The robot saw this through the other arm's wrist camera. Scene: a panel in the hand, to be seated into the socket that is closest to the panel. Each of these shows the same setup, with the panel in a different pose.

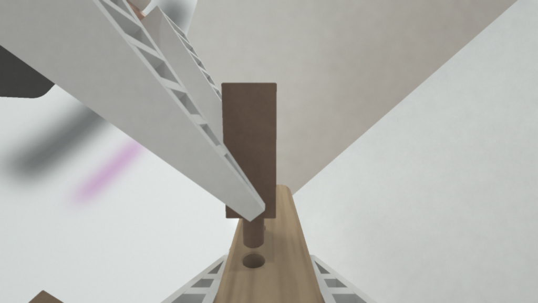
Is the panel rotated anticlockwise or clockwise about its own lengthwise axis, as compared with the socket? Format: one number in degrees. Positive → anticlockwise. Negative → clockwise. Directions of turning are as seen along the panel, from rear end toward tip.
0.0
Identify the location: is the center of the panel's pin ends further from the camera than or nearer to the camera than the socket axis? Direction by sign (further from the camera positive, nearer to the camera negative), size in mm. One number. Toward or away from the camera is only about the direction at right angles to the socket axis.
0.0
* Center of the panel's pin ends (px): (255, 226)
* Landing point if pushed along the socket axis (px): (255, 241)

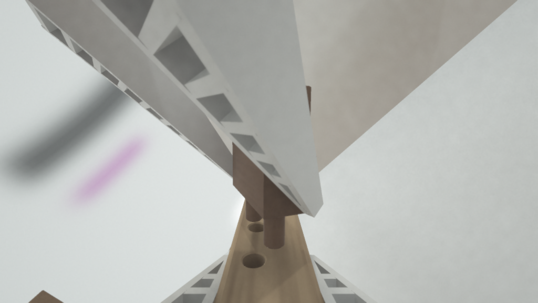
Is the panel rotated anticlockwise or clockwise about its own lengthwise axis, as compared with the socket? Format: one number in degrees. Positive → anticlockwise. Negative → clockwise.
21.7
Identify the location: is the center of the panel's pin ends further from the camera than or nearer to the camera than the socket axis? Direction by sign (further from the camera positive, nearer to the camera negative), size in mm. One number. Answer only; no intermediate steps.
-1.4
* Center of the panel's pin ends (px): (262, 230)
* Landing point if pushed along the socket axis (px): (262, 242)
